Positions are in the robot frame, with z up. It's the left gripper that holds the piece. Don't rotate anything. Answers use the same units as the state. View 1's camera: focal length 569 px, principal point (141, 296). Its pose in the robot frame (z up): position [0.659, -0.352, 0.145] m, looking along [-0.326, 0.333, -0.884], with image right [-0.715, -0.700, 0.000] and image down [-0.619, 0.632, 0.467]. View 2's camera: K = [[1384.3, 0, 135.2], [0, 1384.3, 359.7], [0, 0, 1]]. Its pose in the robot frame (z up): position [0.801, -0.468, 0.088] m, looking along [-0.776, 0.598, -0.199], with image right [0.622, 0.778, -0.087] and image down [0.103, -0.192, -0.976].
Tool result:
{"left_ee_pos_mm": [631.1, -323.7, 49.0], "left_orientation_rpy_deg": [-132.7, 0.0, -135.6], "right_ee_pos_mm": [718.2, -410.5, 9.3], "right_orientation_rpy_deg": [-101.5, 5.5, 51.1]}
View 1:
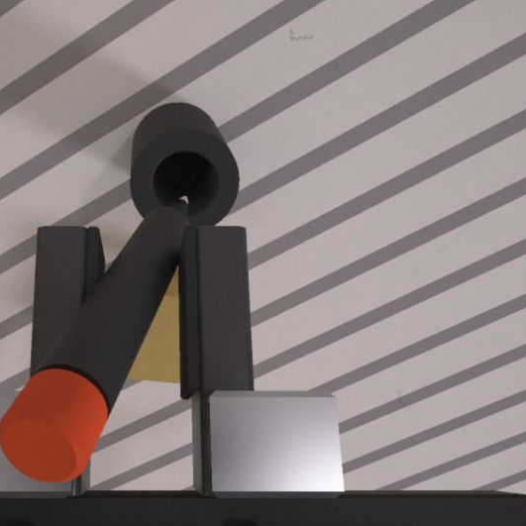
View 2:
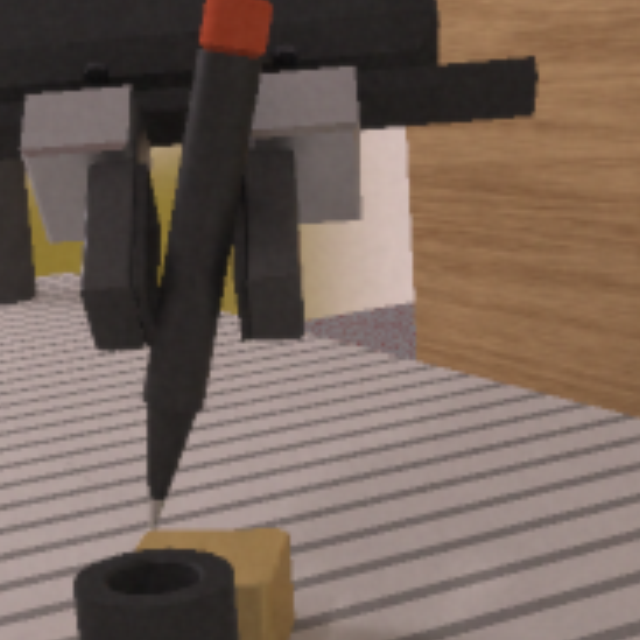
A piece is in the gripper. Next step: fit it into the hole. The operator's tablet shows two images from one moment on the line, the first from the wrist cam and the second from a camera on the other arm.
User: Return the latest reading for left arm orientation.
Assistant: [-132.7, 0.0, -135.6]

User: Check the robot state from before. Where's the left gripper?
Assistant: [631.1, -323.7, 49.0]

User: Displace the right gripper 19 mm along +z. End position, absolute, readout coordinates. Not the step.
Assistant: [718.2, -410.5, 28.3]
